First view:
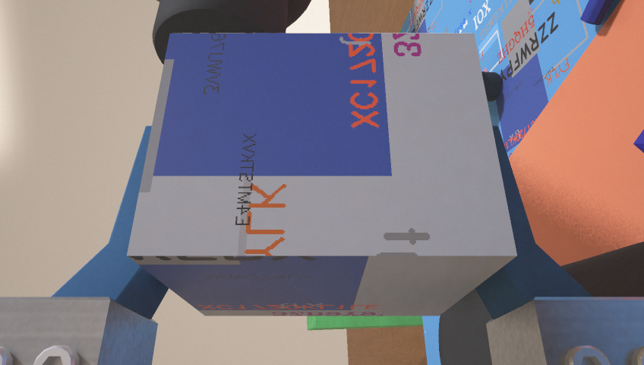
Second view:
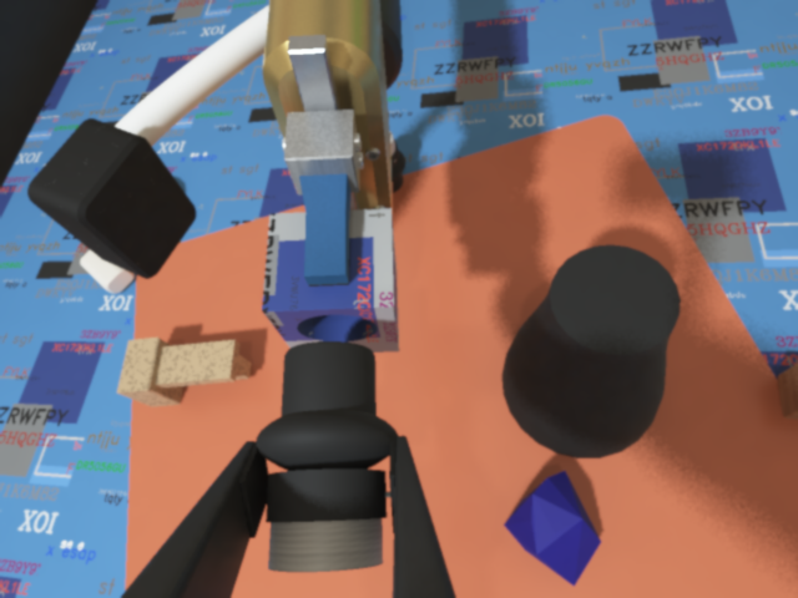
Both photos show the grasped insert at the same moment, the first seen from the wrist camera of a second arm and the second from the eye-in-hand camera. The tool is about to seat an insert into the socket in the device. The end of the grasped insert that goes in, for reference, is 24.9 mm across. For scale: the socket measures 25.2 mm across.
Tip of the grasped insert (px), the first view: [218, 56]
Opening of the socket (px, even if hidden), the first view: [297, 110]
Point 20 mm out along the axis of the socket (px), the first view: [299, 27]
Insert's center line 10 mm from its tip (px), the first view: [224, 18]
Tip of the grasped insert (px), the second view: [330, 354]
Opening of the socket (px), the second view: [337, 329]
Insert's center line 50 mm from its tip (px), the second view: [326, 555]
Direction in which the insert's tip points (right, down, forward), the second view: [-0.03, -0.93, 0.37]
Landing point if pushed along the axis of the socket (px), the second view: [331, 311]
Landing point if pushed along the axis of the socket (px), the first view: [211, 112]
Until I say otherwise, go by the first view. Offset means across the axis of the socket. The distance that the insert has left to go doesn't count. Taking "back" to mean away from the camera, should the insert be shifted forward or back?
forward
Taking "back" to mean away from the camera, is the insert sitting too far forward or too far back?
too far back
